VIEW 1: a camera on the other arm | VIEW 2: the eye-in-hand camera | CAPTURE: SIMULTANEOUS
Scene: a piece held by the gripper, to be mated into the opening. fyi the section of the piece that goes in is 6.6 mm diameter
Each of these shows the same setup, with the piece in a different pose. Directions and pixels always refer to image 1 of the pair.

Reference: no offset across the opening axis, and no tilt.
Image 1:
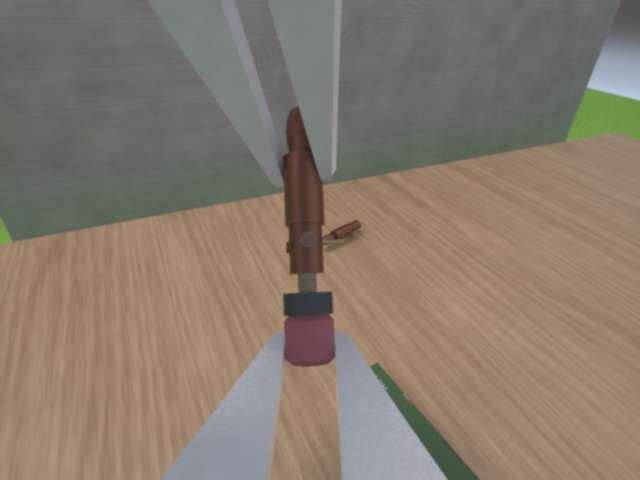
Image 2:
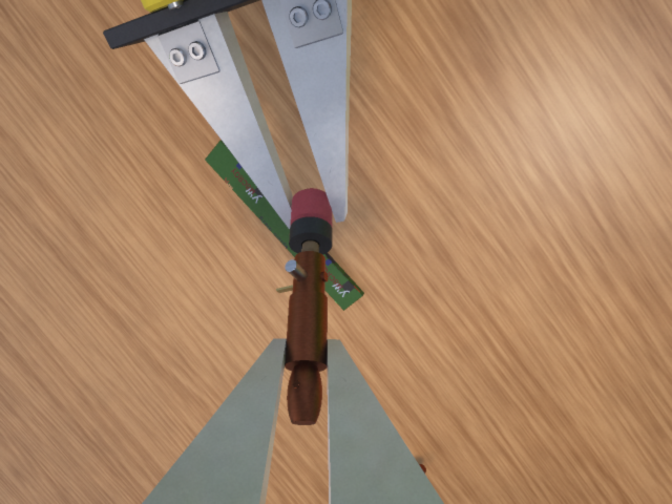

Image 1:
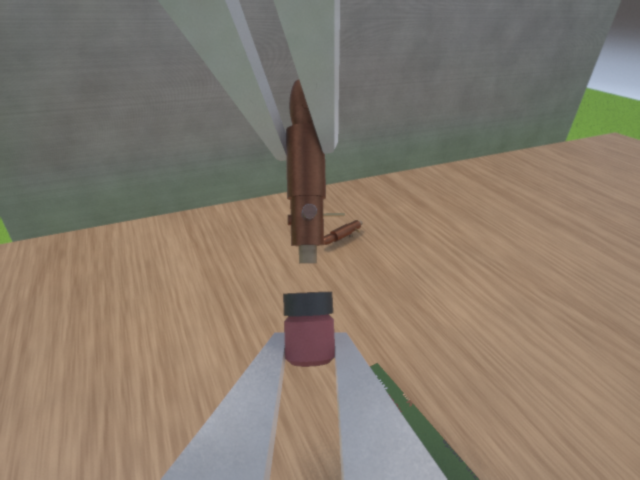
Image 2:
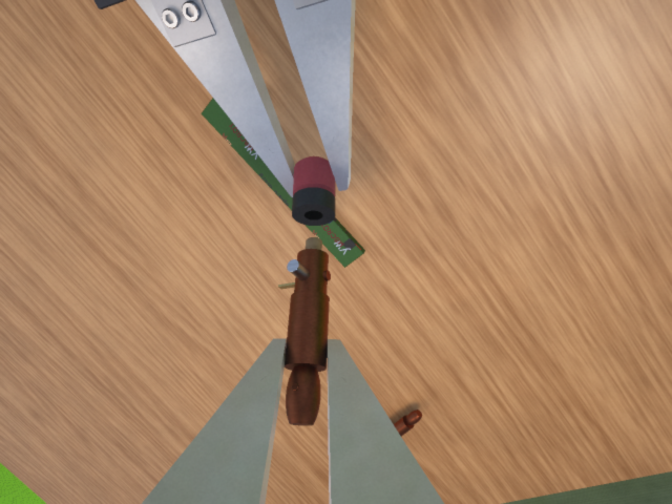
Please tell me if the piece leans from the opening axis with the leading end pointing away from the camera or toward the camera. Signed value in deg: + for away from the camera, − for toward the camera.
+3
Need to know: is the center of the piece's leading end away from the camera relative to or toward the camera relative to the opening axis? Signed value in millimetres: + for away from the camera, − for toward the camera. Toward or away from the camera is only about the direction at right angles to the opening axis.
+2.3
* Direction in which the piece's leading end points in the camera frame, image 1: [0.02, 1.00, -0.06]

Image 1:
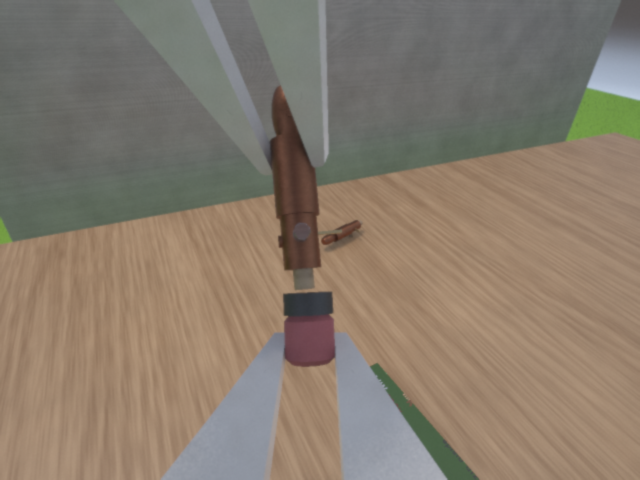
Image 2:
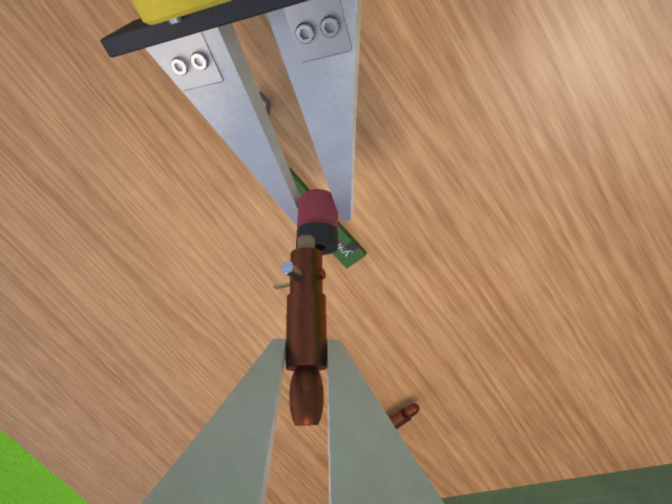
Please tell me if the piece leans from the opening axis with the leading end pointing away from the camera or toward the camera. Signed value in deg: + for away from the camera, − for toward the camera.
+1
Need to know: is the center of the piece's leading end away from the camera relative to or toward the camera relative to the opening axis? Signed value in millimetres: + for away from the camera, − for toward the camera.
-12.6
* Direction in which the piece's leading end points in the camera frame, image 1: [0.10, 0.99, -0.09]
